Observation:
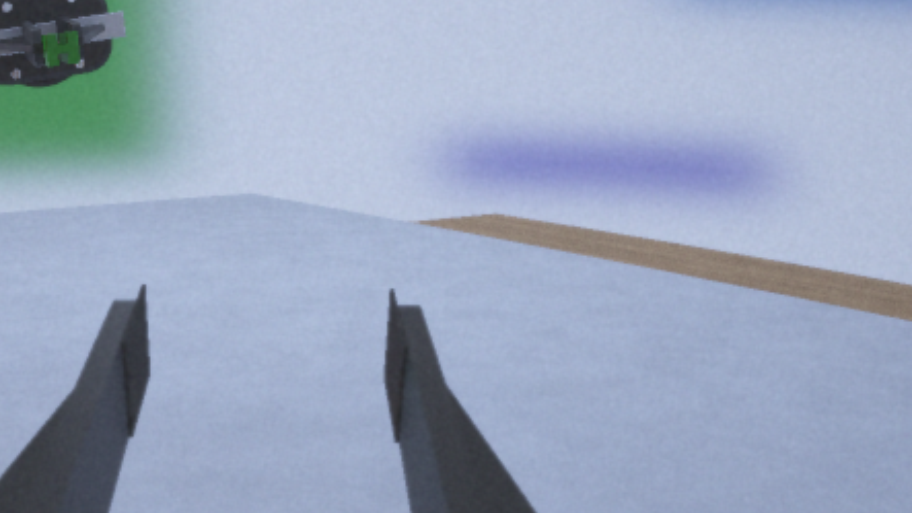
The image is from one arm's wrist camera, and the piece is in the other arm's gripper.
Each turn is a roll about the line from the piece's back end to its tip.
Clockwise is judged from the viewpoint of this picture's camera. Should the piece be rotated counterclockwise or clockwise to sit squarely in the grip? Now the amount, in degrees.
Counterclockwise, 1.9 degrees
